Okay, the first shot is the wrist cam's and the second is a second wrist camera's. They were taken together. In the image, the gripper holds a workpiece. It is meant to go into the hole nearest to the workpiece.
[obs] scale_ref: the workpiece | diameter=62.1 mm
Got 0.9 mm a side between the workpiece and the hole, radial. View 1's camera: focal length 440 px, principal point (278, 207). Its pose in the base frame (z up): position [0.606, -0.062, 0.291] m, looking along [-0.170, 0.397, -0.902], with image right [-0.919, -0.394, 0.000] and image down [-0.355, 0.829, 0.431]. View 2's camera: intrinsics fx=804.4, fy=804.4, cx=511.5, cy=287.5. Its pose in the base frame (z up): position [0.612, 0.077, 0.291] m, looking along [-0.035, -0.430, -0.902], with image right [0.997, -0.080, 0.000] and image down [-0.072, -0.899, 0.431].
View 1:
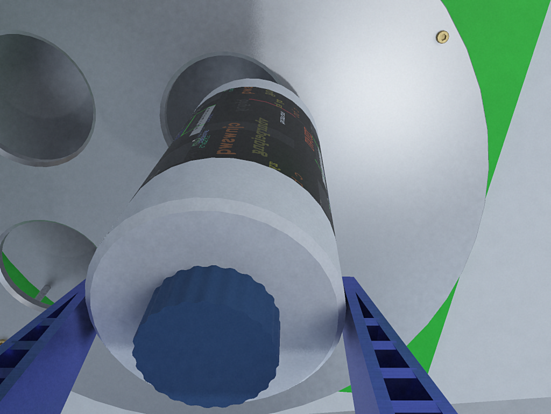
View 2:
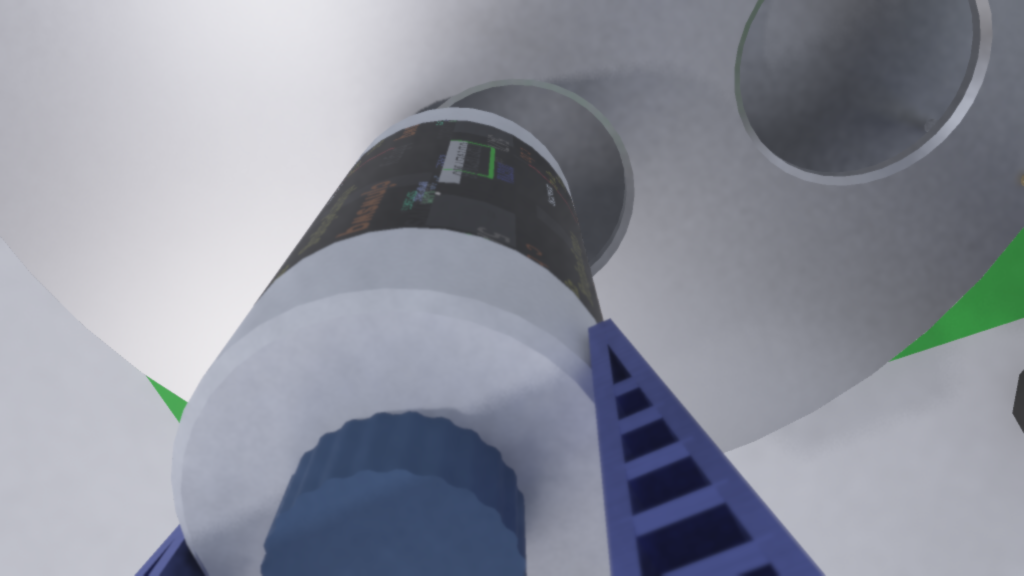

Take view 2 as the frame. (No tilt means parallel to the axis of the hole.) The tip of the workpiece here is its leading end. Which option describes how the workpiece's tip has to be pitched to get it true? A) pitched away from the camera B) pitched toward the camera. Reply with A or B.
B
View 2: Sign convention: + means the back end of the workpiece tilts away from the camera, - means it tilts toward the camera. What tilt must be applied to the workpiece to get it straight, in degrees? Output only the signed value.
+3
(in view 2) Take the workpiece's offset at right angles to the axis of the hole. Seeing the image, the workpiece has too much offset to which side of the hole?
The left
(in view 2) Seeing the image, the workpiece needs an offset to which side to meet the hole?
The right
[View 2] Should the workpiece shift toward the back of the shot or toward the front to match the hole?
Toward the front
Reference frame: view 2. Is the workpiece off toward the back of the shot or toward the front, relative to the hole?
Toward the back
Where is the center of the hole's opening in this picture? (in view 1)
(226, 121)
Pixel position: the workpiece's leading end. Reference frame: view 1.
(253, 143)
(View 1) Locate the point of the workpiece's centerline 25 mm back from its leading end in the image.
(249, 163)
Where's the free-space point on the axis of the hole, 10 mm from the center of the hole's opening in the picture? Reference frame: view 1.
(224, 127)
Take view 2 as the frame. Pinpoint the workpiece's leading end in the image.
(458, 221)
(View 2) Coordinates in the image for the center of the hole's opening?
(516, 198)
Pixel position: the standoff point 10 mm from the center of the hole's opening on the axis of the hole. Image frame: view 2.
(516, 210)
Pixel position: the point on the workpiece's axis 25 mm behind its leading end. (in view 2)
(453, 254)
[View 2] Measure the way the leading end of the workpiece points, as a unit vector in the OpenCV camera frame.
[0.00, -0.39, 0.92]
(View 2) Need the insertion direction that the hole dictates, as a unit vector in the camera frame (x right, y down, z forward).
[0.00, -0.43, 0.90]
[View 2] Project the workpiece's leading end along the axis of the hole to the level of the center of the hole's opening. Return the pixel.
(462, 201)
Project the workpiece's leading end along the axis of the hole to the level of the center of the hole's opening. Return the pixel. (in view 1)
(255, 134)
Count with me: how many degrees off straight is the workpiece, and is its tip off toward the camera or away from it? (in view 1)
3 degrees, toward the camera.
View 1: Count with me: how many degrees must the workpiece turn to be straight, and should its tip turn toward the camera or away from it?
3 degrees, away from the camera.
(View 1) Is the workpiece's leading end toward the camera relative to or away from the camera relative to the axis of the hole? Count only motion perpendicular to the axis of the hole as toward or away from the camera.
away
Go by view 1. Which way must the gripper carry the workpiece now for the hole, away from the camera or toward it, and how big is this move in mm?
Toward the camera, 2 mm.
